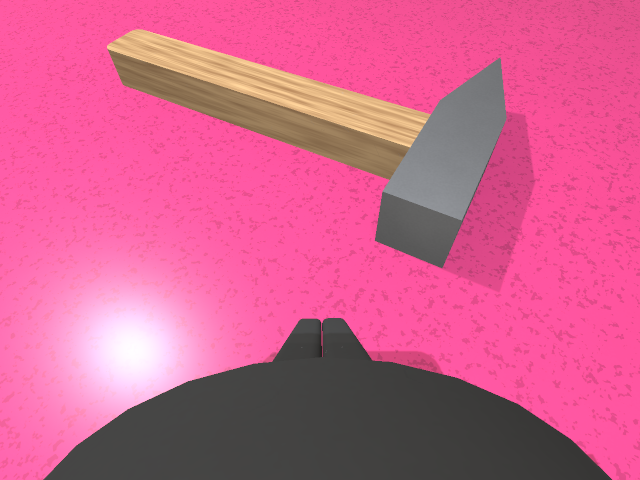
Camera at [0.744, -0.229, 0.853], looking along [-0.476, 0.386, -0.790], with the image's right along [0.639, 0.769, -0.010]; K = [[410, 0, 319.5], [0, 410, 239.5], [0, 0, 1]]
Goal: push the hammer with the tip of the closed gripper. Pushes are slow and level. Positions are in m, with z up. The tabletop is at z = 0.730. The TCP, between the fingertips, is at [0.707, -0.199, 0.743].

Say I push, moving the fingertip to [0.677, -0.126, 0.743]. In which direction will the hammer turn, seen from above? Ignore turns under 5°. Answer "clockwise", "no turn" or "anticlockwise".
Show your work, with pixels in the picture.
The push goes from [322, 345] to [415, 175].
In the picture, it goes mostly up.
The center of mass is at [428, 153].
The push's line passes through the center of mass.
Pushing up, through the center of mass, slides it with almost no turn.
Answer: no turn

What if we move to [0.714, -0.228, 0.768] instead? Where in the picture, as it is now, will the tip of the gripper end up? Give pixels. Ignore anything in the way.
[232, 407]

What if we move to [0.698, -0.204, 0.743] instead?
[290, 333]

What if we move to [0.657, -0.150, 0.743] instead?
[336, 175]
